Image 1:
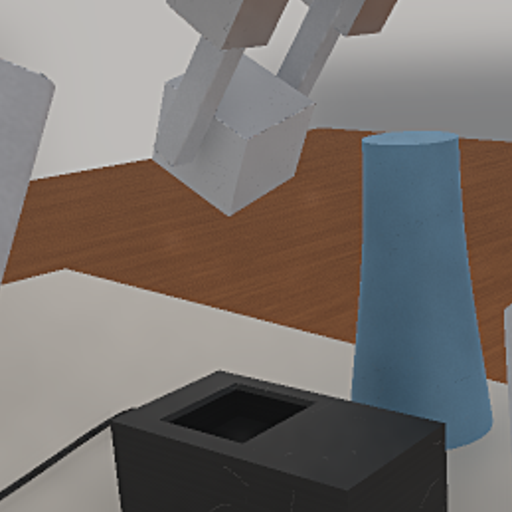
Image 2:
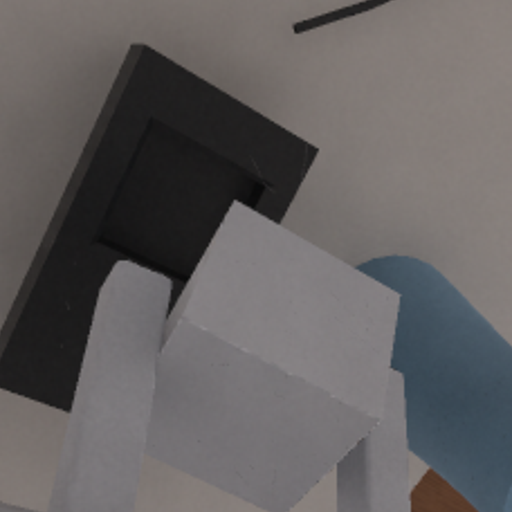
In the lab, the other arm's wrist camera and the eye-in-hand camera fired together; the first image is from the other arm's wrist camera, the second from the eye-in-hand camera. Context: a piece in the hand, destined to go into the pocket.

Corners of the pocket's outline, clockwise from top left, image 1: [165, 419], [235, 385], [310, 403], [242, 440]

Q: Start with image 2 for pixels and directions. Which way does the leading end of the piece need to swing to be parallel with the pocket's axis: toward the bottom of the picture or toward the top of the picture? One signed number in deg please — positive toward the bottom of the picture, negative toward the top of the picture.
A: 21

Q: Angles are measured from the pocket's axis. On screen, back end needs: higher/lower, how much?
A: Higher, 21°
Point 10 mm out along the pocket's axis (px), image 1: [236, 383]

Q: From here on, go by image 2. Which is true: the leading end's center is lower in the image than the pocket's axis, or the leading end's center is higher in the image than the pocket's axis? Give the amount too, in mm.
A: Lower, 1 mm

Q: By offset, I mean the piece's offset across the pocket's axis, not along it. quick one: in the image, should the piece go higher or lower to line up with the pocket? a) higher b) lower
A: a
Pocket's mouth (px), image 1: [238, 411]
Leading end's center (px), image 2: [277, 307]
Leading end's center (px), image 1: [224, 168]
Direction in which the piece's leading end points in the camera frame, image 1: [-0.28, 0.69, 0.67]
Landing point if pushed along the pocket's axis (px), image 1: [245, 405]
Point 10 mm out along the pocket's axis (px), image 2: [189, 222]

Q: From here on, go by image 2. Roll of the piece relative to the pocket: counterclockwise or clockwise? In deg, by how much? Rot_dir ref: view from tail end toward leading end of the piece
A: Counterclockwise, 3°

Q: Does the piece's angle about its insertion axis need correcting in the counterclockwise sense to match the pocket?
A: No.
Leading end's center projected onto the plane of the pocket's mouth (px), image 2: [202, 218]
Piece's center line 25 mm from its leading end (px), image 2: [245, 407]
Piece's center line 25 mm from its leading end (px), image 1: [239, 105]
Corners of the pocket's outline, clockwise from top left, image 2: [153, 125], [267, 187], [210, 296], [97, 243]
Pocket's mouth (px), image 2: [183, 215]

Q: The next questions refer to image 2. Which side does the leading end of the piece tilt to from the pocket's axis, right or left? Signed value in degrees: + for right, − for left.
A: 26

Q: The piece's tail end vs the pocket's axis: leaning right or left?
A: Left

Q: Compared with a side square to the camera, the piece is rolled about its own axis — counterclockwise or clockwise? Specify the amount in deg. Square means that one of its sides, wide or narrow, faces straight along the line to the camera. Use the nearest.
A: Clockwise, 14°

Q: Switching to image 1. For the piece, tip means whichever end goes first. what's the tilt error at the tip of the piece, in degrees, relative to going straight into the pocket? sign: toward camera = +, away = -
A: -31°

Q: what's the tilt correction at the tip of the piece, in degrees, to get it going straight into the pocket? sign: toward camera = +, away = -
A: +31°
